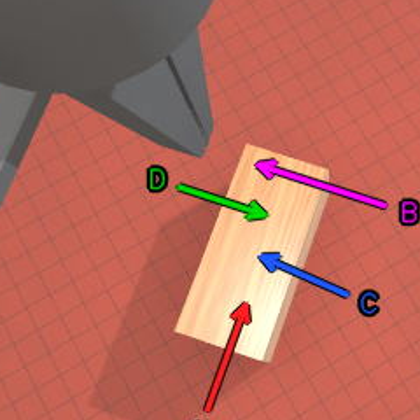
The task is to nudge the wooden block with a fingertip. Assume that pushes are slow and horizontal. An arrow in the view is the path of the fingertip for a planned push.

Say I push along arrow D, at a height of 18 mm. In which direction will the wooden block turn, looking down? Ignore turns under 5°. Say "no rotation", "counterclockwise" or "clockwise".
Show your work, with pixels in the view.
The push goes from (179, 187) to (263, 214).
In the view, it goes mostly right.
The center of mass is at (258, 255).
The push's line passes above the center of mass.
Pushing right, above the center of mass, turns it clockwise.
Answer: clockwise
